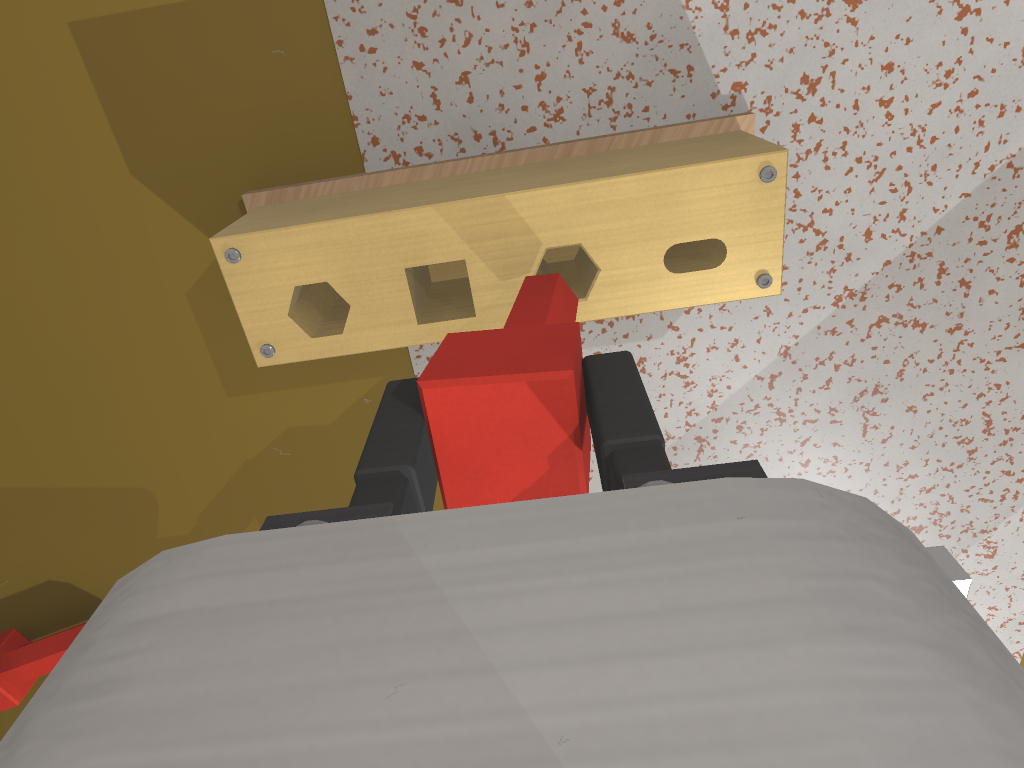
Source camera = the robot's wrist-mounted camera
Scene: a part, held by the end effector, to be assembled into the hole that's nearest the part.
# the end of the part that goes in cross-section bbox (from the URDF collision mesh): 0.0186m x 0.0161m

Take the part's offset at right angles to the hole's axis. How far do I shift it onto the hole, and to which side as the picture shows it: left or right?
7.2 mm to the right
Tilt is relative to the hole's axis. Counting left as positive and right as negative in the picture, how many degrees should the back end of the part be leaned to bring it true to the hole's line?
-6.9°
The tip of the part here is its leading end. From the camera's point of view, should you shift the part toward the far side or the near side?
The near side
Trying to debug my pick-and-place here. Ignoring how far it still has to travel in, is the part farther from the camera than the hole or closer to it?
Farther
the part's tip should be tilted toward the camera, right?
yes
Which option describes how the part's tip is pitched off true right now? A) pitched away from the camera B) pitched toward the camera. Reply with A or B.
A
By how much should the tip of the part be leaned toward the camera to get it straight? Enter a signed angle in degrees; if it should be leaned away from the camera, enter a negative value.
4.7°
